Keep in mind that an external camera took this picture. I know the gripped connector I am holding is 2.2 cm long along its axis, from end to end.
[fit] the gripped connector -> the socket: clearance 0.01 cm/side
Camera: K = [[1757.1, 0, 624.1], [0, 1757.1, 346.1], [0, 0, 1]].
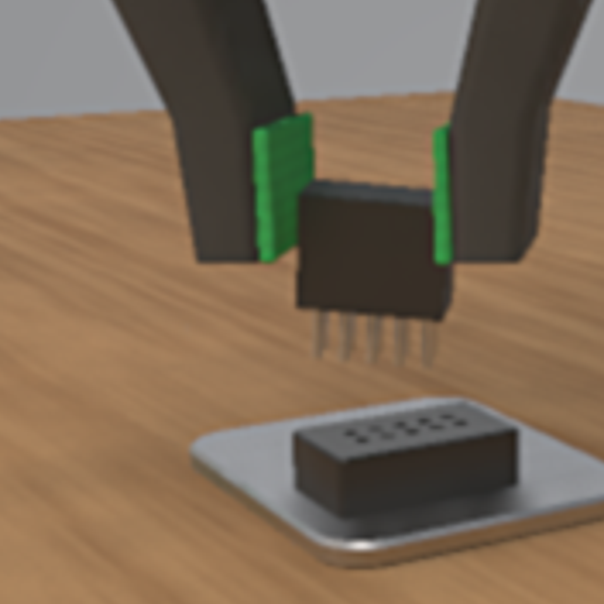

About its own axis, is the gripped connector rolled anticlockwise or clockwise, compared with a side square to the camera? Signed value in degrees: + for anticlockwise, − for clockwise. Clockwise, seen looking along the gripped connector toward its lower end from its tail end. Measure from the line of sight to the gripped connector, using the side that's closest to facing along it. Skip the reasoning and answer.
-10

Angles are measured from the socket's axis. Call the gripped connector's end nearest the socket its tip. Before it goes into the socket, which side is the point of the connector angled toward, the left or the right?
It's angled toward the left.

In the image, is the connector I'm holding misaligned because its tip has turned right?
No

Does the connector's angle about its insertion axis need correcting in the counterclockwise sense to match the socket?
Yes.

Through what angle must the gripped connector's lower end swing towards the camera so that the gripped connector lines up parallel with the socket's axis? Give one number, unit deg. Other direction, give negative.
6

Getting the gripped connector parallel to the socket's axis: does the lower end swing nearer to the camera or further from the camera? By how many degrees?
Nearer, 6°

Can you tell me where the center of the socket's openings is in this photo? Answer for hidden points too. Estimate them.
(406, 428)

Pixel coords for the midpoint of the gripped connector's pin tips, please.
(374, 357)

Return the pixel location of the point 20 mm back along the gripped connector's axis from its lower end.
(378, 205)

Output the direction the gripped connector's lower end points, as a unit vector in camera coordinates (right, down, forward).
[-0.08, 0.94, 0.34]

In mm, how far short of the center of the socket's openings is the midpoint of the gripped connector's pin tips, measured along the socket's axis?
10.0 mm

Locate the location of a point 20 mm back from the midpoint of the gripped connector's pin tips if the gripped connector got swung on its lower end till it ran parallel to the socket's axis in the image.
(369, 201)

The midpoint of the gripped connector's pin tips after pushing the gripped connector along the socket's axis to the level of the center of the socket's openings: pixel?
(376, 433)

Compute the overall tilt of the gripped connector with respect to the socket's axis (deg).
7°
